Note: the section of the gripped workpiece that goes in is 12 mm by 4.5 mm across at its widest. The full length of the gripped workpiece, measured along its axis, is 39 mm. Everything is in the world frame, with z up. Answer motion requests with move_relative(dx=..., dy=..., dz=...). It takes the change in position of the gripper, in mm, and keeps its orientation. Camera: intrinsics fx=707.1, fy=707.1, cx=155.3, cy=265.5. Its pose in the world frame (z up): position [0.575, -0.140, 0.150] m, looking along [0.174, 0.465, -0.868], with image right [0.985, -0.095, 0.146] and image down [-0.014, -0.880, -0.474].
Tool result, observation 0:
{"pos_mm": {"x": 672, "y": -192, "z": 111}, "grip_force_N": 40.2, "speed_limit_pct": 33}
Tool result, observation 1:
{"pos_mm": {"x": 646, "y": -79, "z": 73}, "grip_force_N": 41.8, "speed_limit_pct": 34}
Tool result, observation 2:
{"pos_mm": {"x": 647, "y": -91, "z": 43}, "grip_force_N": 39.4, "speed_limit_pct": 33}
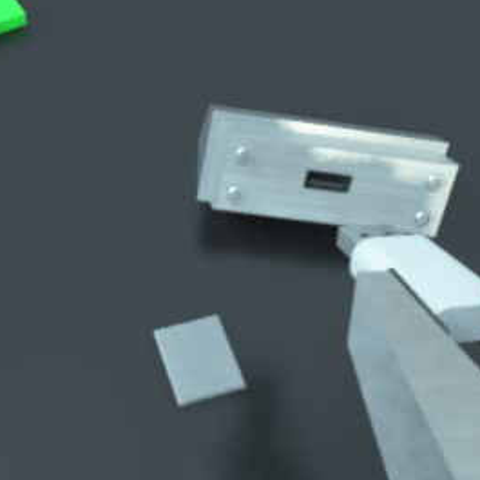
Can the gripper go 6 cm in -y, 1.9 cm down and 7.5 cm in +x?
move_relative(dx=75, dy=-60, dz=-19)

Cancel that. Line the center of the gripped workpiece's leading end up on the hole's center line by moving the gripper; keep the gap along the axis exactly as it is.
move_relative(dx=2, dy=0, dz=0)

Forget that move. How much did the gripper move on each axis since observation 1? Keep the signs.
{"x": 1, "y": -12, "z": -30}
